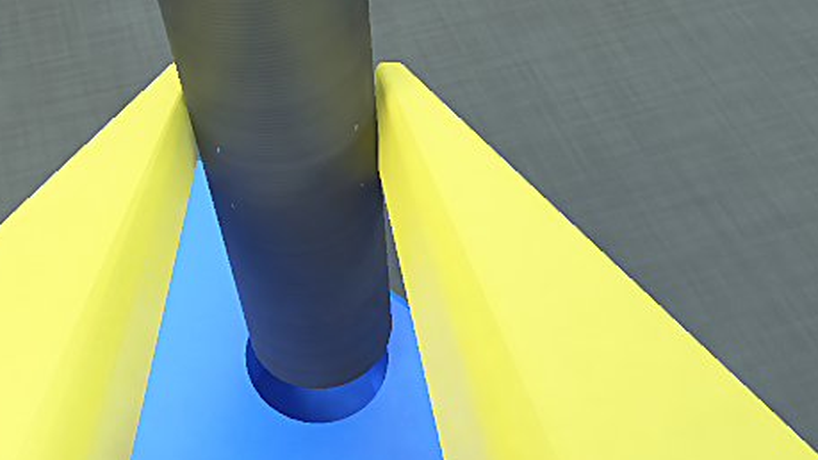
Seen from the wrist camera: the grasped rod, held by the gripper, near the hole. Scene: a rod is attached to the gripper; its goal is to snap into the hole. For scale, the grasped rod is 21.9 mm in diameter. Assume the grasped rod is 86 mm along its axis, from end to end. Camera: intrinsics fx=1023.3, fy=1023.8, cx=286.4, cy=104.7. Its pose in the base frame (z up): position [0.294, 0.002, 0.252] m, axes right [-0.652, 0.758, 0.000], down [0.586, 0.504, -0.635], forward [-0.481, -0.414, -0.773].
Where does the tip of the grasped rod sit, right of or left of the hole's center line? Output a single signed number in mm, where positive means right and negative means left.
+0.5
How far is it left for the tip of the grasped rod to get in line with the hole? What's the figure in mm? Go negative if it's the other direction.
+0.5
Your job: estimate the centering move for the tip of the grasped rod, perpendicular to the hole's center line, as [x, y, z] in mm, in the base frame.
[2.5, 1.2, 0.0]
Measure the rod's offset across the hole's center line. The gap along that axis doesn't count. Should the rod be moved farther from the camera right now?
No
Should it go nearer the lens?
Yes
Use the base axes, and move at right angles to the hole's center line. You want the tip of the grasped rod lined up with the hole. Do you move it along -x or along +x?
+x
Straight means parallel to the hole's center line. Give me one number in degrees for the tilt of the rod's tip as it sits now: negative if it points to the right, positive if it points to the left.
-6.7°
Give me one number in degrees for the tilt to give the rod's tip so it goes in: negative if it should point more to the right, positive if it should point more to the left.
+6.7°
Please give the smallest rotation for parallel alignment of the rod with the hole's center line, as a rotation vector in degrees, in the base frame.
[-7, -2, 0]
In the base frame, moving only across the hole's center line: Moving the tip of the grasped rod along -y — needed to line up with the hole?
no
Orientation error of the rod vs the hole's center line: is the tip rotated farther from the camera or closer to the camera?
closer
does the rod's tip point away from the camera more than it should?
no
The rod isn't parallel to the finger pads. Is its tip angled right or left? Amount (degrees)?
6.5° right
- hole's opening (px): [316, 354]
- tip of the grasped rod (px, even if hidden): [321, 329]
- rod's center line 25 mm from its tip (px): [305, 235]
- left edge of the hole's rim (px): [245, 349]
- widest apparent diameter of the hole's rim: 143 px
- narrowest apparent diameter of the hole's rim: 132 px
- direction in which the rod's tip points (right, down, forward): [0.11, 0.68, 0.73]
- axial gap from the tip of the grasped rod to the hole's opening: 2.9 mm
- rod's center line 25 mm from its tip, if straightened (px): [326, 243]
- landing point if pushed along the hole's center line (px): [320, 338]
